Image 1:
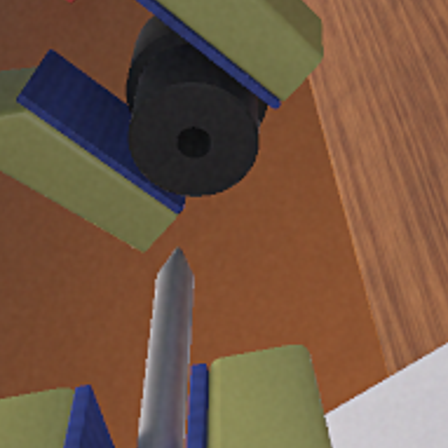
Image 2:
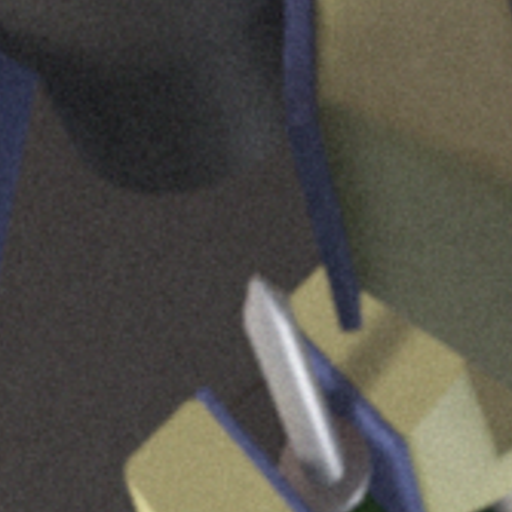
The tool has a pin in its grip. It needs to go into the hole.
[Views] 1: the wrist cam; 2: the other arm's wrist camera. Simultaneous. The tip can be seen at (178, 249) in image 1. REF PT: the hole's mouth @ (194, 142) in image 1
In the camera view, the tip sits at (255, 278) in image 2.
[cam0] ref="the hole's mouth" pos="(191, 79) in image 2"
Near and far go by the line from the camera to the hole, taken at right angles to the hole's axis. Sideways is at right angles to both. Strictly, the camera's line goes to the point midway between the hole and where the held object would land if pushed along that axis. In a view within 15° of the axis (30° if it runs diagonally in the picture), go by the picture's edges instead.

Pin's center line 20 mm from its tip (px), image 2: (299, 398)
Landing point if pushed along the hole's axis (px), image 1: (188, 141)
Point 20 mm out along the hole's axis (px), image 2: (250, 242)
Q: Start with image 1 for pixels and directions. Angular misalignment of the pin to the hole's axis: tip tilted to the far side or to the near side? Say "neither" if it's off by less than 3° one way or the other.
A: neither
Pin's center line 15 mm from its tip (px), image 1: (170, 341)
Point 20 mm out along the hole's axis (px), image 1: (187, 229)
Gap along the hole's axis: 24 mm
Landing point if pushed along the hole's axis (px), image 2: (185, 88)
